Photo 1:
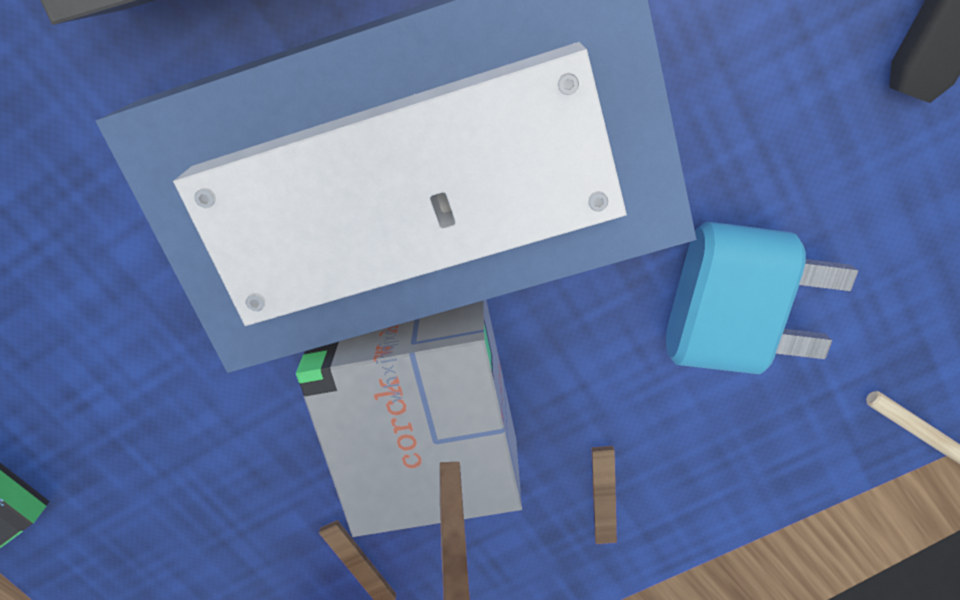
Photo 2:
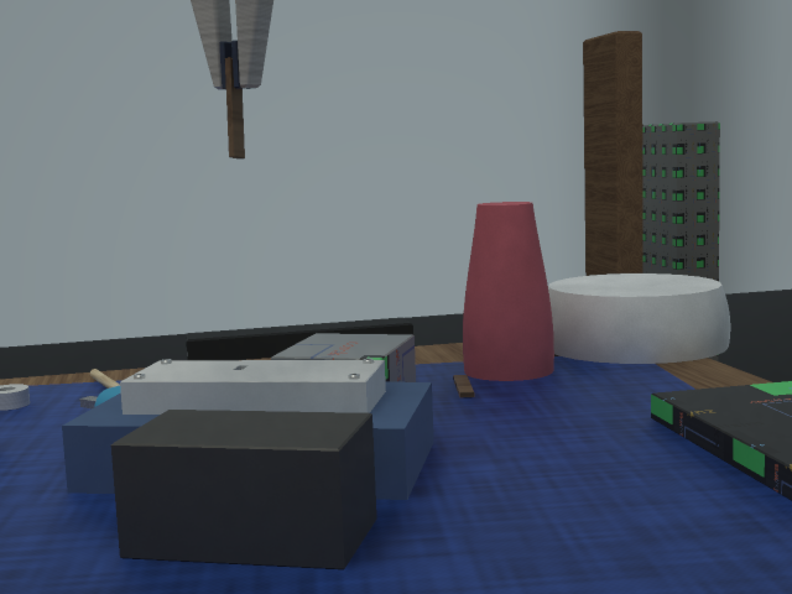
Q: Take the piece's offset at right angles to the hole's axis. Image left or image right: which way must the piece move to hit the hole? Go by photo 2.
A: Image left

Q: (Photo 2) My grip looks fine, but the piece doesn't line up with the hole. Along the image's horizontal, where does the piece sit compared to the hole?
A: To the right of it.

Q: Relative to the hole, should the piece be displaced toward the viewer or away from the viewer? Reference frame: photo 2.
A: Toward the viewer

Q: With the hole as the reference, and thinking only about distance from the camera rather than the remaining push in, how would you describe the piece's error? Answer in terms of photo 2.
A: Further from the camera than the target

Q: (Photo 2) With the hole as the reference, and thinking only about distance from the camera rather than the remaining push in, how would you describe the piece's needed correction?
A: Closer to the camera

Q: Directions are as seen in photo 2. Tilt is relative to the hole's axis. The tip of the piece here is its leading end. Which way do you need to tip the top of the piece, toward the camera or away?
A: toward
